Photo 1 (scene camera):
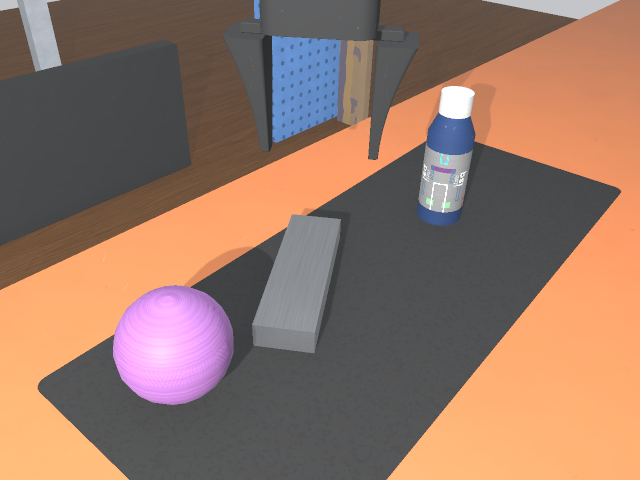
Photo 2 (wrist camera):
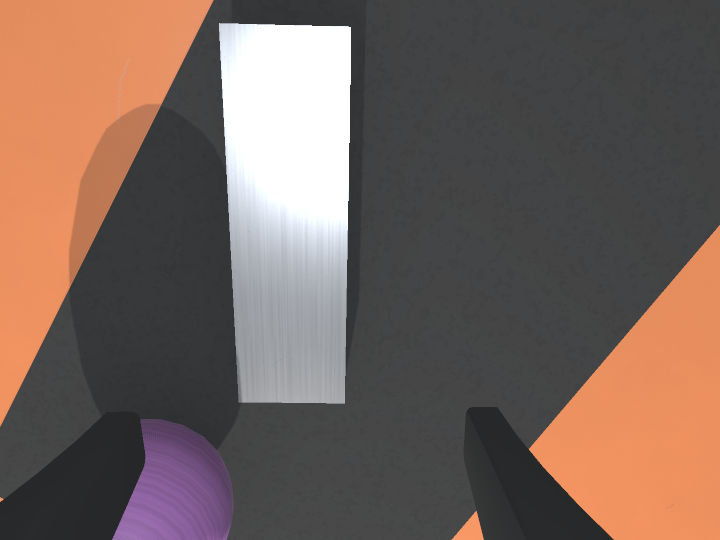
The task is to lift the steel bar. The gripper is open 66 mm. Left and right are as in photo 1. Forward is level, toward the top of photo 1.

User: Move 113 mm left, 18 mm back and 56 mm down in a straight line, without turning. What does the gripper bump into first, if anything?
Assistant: Nothing
